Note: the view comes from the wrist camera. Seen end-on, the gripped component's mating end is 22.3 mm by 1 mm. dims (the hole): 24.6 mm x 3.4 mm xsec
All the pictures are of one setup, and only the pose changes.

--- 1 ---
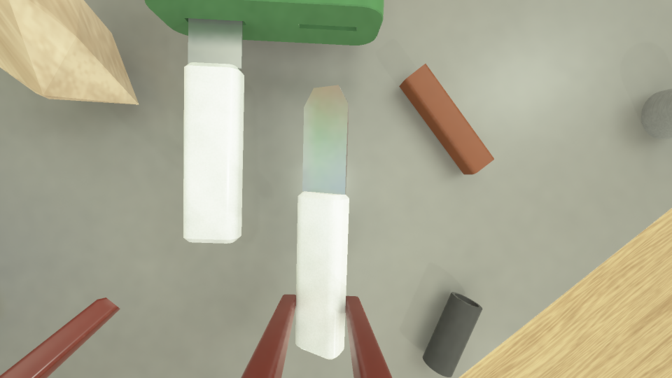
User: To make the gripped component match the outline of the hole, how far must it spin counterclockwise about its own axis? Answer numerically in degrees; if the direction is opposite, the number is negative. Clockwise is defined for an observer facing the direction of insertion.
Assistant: -30

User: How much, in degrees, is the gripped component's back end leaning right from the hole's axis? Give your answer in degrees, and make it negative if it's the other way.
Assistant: 1

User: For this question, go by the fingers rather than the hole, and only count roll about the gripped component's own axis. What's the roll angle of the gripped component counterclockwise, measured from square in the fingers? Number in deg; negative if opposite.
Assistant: 30

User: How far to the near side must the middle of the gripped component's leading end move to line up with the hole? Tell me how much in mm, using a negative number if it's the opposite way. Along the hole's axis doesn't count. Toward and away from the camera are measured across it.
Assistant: 1.9

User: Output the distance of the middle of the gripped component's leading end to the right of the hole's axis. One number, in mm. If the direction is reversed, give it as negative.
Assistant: 0.1

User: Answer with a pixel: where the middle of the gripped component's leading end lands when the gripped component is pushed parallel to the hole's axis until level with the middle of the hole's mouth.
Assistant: (328, 29)

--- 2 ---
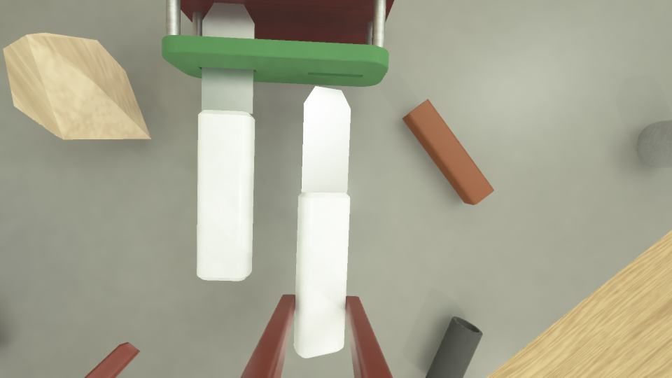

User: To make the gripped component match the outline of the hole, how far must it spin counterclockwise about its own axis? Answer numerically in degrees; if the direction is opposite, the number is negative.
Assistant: 21

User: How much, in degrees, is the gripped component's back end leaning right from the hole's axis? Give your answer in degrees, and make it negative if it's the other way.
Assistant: 0

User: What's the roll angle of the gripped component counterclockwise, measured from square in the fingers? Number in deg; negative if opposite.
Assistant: -21

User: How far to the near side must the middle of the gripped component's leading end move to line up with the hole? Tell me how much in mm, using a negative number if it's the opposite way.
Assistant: 0.3

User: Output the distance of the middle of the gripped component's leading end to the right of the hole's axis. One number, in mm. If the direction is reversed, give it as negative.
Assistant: -2.7

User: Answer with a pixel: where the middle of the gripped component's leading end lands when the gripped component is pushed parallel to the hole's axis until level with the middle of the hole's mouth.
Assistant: (328, 74)

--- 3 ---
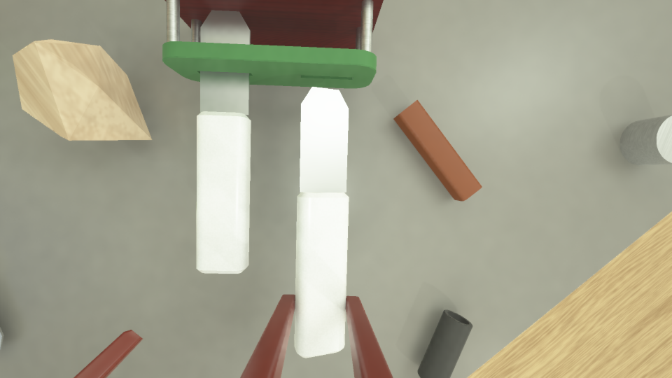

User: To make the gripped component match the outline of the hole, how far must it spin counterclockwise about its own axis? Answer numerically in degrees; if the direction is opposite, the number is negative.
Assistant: 18

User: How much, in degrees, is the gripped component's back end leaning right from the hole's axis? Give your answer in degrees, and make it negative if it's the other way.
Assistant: 0

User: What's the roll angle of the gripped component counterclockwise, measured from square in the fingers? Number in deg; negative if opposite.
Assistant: -18

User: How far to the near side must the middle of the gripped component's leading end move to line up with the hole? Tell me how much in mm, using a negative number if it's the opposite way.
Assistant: -6.3

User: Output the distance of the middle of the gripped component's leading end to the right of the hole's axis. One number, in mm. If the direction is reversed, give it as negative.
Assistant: -0.3

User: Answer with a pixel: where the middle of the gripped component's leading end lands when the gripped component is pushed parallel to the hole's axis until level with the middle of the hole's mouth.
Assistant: (326, 72)

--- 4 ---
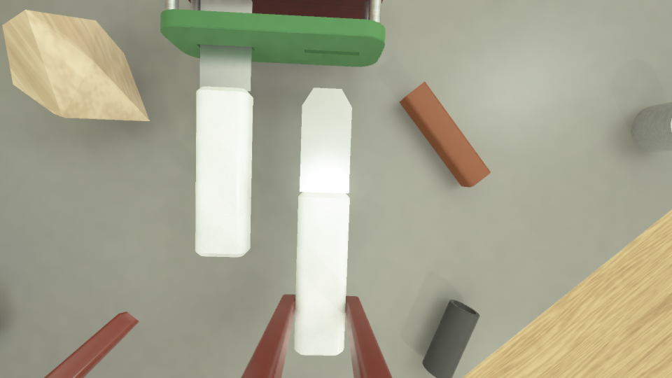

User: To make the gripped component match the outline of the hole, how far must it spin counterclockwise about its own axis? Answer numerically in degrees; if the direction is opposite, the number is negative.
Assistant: 0

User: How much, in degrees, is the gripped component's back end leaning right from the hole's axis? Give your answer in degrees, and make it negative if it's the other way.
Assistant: 0

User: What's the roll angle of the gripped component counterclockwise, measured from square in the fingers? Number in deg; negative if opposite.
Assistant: 0

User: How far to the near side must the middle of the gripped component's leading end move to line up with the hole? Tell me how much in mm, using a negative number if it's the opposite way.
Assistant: -1.2

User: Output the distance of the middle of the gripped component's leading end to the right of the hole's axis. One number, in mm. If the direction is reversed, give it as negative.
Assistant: -1.5

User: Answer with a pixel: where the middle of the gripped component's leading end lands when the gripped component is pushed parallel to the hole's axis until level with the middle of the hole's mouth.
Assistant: (329, 51)

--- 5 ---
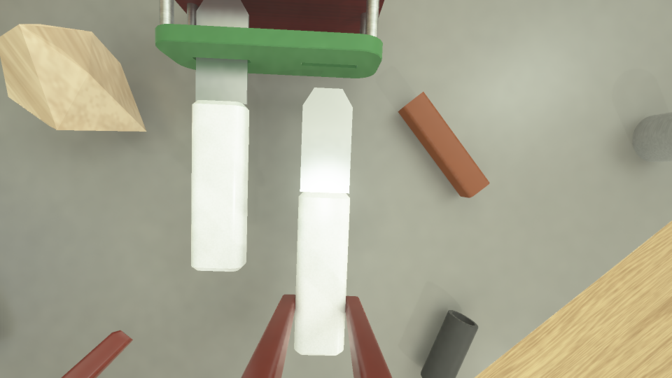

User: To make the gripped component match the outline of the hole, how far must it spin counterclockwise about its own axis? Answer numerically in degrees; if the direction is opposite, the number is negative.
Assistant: 0

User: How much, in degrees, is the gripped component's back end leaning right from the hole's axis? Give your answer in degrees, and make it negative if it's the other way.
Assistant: 0

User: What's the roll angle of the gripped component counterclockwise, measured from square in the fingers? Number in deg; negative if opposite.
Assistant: 0

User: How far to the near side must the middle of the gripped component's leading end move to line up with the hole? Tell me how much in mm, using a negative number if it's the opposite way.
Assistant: 0.0

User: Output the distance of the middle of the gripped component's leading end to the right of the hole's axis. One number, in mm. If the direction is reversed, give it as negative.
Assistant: 0.0

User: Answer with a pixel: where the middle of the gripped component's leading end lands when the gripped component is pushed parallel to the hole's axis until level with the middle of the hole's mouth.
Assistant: (329, 65)
